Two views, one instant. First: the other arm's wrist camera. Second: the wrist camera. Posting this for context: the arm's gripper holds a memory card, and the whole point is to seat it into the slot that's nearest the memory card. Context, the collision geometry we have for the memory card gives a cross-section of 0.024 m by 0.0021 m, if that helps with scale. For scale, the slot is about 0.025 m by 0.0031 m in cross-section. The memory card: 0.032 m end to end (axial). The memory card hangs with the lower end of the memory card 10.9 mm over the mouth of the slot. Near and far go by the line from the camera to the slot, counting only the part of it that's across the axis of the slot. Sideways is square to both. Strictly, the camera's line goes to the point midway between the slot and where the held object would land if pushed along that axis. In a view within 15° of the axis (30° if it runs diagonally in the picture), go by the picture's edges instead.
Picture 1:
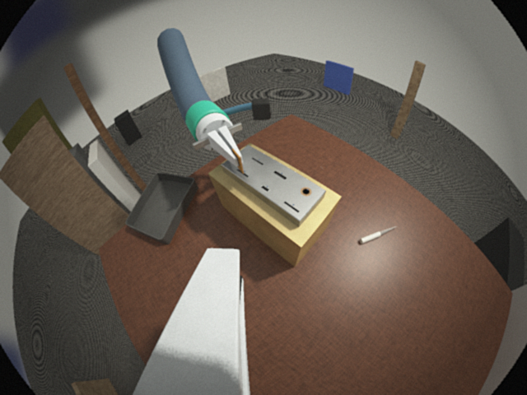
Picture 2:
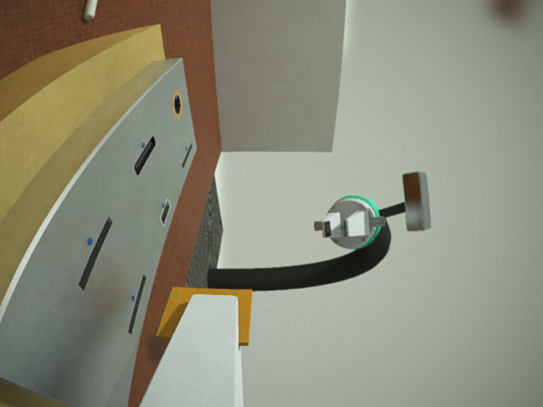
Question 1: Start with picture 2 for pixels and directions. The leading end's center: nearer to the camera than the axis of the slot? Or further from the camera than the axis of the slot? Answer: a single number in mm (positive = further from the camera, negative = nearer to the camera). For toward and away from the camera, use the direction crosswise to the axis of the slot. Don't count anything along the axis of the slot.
2.1
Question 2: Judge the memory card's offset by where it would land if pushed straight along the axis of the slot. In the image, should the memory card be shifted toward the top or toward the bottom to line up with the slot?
Toward the top
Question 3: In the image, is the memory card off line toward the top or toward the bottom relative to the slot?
Toward the bottom
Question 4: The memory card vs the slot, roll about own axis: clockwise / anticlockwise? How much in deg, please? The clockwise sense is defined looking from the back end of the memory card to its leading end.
15° clockwise
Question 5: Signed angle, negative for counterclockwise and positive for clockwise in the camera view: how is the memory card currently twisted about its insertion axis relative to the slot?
15°
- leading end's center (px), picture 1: [239, 168]
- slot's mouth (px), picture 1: [242, 172]
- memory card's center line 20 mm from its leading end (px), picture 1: [237, 159]
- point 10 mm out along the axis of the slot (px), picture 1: [241, 168]
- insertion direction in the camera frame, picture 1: [0.08, 0.57, 0.82]
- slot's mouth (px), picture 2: [137, 303]
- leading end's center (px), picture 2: [165, 311]
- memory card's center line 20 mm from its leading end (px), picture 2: [217, 315]
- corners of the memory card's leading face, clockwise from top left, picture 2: [172, 286], [173, 290], [157, 338], [155, 335]
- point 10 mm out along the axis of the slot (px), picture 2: [161, 306]
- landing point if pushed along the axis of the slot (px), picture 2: [139, 308]
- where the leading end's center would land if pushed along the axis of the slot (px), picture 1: [240, 173]
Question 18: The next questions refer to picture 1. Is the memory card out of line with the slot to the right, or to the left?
left
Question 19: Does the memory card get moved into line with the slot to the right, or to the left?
right
